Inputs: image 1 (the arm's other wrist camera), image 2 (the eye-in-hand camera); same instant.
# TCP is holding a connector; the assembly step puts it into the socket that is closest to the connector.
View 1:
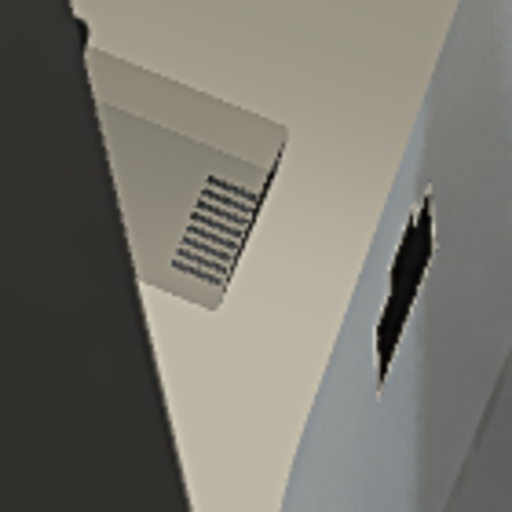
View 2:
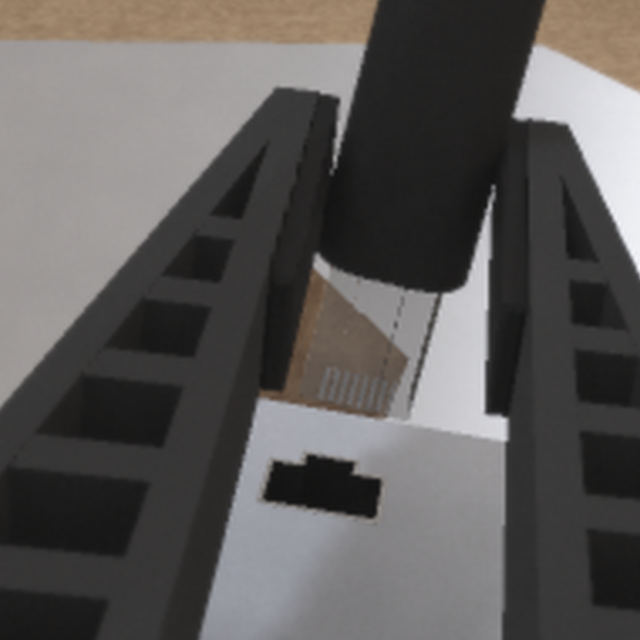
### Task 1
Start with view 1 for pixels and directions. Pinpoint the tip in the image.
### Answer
(253, 220)
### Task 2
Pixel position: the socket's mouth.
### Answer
(404, 290)
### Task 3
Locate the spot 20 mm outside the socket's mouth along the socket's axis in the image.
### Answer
(116, 217)
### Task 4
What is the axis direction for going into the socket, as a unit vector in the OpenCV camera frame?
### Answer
[0.97, 0.25, 0.03]
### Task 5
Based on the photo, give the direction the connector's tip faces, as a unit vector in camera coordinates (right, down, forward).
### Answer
[0.92, 0.37, -0.07]
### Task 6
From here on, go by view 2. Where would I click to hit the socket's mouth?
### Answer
(323, 489)
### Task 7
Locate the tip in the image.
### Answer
(354, 396)
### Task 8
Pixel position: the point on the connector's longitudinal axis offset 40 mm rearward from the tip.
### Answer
(452, 34)
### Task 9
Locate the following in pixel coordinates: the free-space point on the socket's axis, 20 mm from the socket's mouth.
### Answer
(352, 327)
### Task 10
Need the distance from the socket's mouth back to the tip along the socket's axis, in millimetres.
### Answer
10.9 mm
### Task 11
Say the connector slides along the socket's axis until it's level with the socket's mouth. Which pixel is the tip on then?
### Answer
(338, 482)
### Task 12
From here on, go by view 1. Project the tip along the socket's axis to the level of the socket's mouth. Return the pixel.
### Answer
(409, 259)
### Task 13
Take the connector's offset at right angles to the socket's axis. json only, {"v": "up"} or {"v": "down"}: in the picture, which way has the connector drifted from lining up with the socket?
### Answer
{"v": "up"}
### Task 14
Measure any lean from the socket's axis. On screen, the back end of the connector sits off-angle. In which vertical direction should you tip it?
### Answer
Down
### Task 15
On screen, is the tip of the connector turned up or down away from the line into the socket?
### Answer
down
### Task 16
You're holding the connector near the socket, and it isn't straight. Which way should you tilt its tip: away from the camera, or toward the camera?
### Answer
away
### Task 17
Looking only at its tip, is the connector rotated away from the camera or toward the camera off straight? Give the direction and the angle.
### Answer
Toward the camera, 5°
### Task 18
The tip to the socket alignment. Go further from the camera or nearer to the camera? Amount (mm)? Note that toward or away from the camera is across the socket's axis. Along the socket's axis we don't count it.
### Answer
nearer, 0.6 mm
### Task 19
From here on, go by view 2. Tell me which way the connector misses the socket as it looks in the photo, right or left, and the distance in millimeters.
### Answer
Right, 1.5 millimeters
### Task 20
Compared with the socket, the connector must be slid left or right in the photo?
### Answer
Left
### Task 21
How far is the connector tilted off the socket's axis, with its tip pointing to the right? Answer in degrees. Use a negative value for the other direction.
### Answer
-5
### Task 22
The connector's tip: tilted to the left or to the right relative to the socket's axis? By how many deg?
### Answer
left, 5°
